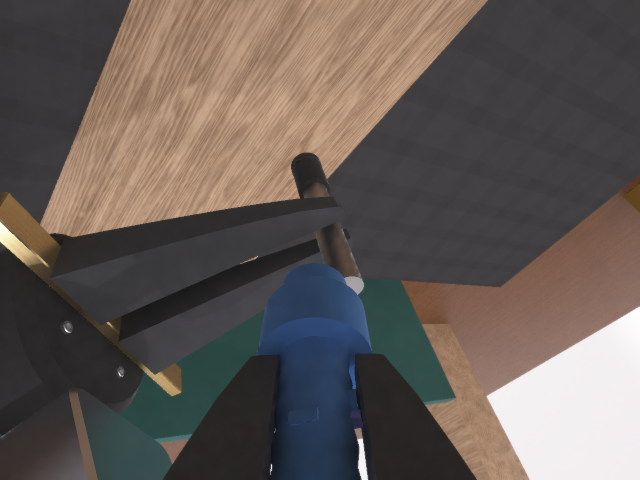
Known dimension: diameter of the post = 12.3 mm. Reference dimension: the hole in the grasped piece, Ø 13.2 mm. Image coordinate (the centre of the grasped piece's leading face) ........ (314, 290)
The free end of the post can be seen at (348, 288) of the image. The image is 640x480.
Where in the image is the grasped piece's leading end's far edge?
(321, 315)
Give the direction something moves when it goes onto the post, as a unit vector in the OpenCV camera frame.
[-0.20, -0.63, 0.75]
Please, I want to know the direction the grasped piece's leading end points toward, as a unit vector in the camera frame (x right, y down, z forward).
[-0.01, -0.47, 0.88]
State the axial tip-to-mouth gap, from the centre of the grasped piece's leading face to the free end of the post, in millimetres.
4.2
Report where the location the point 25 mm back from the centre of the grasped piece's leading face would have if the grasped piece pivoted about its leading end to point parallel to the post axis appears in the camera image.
(329, 349)
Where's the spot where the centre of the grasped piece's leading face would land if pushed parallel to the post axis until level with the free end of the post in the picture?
(312, 282)
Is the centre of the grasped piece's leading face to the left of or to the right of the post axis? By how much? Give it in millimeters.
12.0 mm left
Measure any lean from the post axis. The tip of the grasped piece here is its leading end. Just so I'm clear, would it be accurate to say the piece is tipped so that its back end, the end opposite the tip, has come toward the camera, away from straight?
Yes
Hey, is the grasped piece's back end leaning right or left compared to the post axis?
left
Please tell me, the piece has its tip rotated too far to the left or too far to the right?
Too far to the right.
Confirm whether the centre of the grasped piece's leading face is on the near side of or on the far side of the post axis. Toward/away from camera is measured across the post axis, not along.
near side
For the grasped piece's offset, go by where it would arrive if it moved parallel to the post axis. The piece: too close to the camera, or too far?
Too close
